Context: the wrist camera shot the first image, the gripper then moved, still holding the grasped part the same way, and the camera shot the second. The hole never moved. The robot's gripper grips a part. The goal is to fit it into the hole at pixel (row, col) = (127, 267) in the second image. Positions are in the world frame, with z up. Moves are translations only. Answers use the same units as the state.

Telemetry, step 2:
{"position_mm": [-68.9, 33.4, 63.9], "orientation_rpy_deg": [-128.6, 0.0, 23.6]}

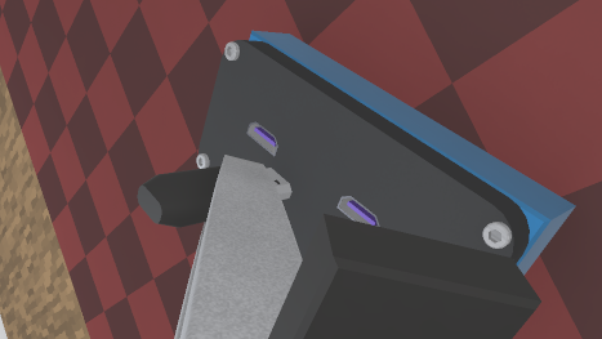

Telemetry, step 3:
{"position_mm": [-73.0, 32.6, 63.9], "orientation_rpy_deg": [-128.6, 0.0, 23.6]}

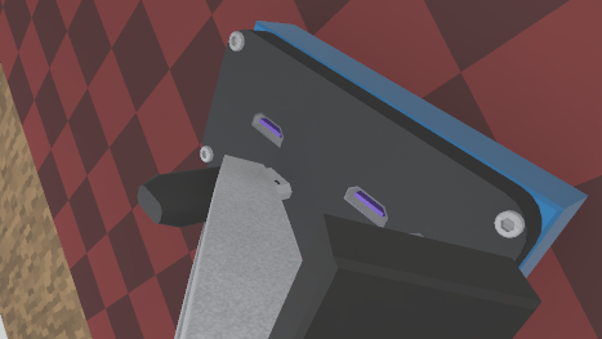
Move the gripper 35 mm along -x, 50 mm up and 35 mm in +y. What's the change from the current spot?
[-35.0, 35.0, 50.0]

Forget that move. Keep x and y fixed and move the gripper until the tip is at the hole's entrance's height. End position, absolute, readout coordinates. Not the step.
[-73.0, 32.6, 61.8]
